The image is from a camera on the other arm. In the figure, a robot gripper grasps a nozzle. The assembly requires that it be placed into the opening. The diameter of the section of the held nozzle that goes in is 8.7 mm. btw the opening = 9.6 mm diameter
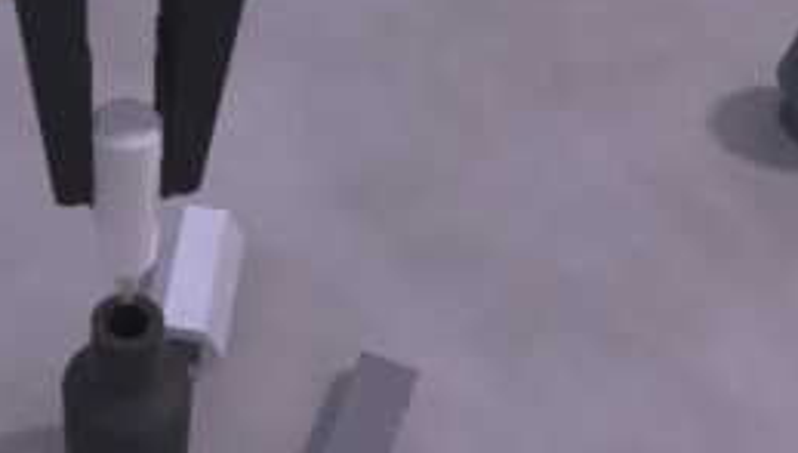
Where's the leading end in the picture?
[126, 300]

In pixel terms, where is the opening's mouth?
[127, 321]

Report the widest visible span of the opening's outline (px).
46 px

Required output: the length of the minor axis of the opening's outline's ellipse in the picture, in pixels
36 px

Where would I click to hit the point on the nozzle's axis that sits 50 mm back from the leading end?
[126, 137]

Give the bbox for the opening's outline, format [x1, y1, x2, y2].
[104, 303, 150, 339]

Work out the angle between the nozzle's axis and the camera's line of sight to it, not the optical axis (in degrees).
34 degrees

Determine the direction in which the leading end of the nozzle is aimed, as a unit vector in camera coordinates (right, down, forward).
[-0.01, 0.56, 0.83]

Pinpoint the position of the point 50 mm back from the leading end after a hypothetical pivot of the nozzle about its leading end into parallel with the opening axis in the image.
[126, 117]

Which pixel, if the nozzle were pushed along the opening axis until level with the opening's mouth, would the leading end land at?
[125, 328]

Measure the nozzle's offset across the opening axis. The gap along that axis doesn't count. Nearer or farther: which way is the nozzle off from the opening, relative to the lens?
Nearer

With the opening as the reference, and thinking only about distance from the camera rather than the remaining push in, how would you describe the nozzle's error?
Closer to the camera than the target

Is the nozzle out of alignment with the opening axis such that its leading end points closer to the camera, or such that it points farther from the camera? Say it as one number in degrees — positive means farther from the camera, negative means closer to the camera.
+6

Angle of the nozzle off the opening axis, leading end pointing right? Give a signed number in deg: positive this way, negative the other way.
0

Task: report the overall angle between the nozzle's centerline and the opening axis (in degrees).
6 degrees
